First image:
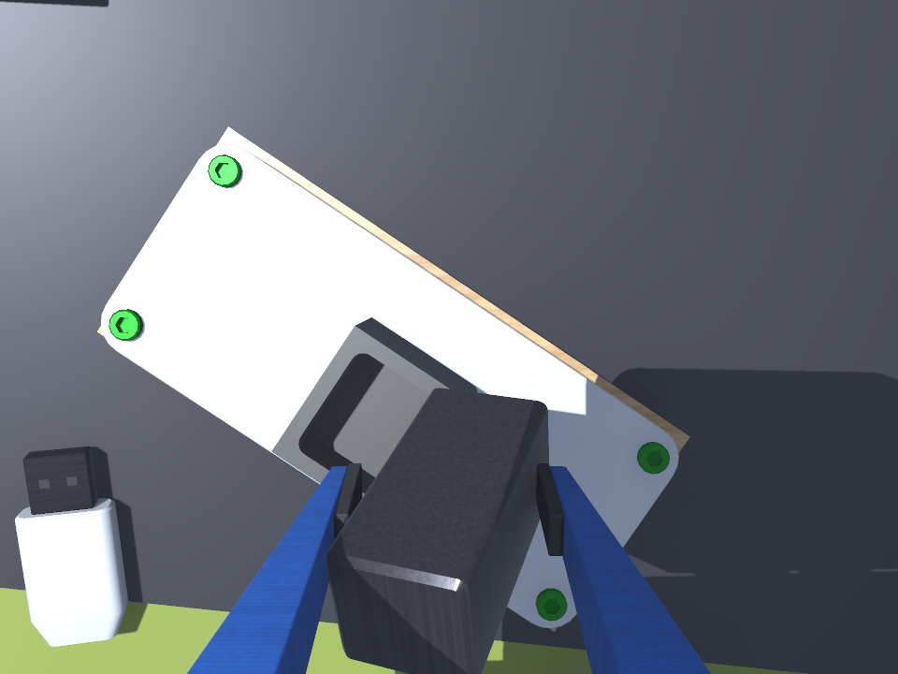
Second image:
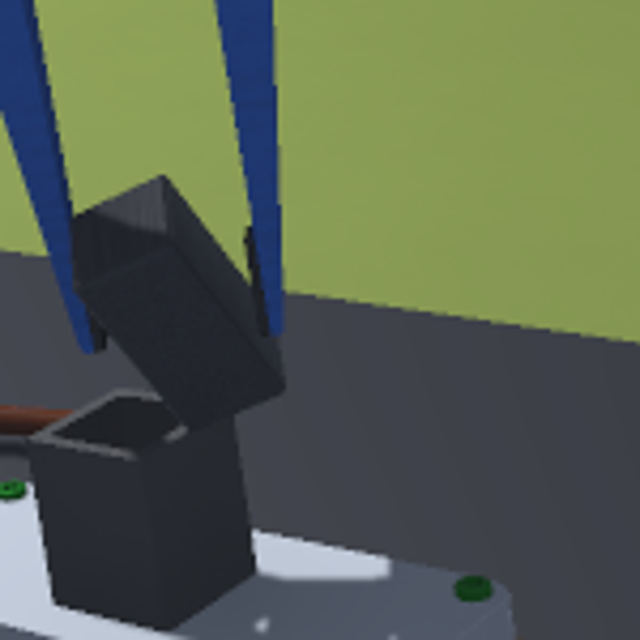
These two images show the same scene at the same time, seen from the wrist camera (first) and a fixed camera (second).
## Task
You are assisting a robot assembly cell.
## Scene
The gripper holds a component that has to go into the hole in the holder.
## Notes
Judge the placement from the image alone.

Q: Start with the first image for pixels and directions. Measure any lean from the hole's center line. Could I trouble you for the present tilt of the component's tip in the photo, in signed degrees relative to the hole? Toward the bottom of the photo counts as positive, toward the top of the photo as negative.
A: -26°
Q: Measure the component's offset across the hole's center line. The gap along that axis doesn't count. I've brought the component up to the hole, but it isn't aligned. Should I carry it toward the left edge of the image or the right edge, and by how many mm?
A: The left edge, 18.0 mm
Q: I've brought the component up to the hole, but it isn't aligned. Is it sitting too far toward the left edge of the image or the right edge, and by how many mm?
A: The right edge, 18.0 mm
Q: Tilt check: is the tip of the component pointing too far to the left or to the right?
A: right
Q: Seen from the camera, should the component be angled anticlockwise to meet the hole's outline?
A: No
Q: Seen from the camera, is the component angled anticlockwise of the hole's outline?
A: Yes
